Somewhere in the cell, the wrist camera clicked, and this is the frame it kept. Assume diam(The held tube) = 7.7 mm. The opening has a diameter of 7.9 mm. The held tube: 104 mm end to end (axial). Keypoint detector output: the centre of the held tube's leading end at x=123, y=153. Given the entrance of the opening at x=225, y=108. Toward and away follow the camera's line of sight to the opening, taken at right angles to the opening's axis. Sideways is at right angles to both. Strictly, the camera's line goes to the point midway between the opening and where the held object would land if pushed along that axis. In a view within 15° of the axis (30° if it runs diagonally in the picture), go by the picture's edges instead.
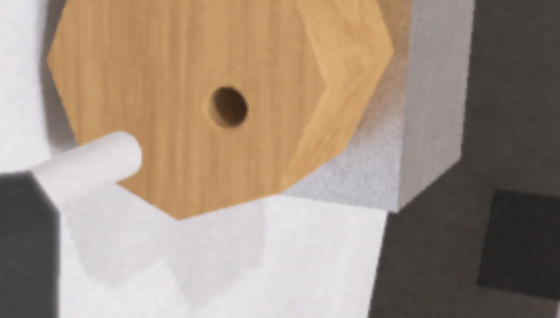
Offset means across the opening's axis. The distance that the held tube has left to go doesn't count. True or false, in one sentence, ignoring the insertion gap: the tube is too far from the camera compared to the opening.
True, it is too far from the camera.
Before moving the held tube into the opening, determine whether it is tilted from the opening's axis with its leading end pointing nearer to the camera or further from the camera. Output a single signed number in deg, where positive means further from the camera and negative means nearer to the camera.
-8.1
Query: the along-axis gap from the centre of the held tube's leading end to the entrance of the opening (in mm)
33.2
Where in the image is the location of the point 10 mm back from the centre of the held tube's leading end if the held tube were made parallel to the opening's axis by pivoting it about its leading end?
x=92, y=169
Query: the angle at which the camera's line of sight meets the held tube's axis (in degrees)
41.4
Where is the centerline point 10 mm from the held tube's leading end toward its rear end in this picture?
x=85, y=170
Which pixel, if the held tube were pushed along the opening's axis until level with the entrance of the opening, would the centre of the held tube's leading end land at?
x=211, y=108
